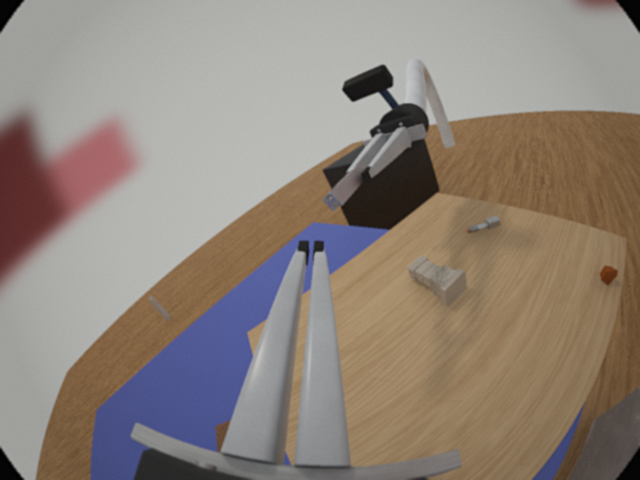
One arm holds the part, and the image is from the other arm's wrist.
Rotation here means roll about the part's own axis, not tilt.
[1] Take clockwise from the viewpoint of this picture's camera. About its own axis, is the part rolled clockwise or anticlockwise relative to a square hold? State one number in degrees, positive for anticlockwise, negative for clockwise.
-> 22

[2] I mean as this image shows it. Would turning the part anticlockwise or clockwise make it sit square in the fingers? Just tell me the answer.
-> clockwise

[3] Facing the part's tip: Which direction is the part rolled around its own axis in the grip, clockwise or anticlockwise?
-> anticlockwise

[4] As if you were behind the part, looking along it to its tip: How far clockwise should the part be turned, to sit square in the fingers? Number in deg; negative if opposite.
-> -22
